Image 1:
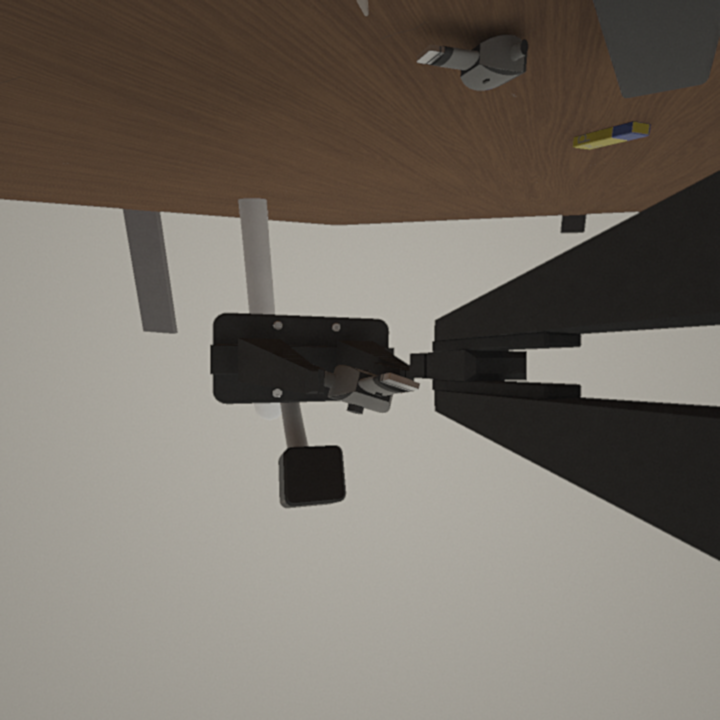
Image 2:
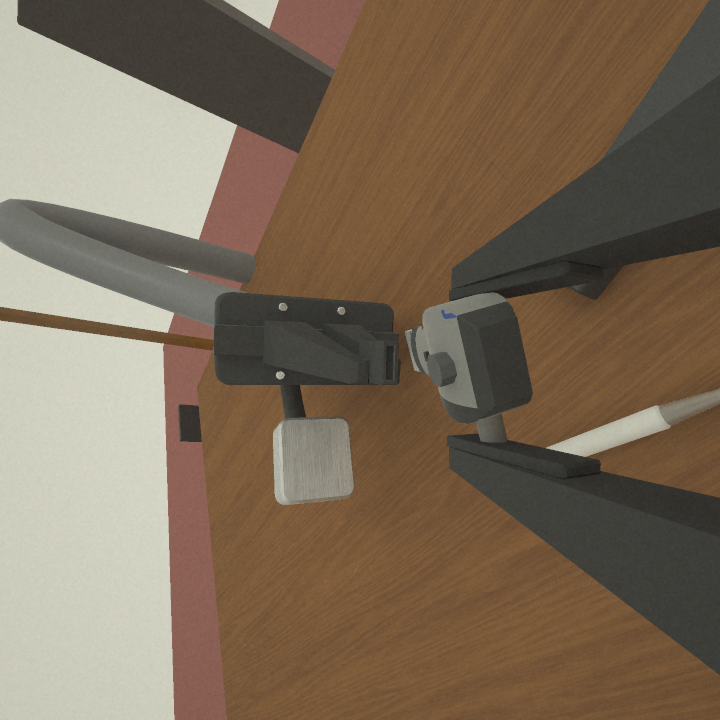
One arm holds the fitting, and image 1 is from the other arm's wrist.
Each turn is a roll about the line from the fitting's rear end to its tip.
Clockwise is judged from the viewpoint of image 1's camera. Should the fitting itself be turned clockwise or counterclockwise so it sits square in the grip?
Counterclockwise

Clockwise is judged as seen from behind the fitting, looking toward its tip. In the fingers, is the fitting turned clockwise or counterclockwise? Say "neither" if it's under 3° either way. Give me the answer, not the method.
Counterclockwise

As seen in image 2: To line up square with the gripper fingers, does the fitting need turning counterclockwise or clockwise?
Clockwise

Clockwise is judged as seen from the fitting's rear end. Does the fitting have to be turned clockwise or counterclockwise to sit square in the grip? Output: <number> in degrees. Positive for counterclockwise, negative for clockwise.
-17
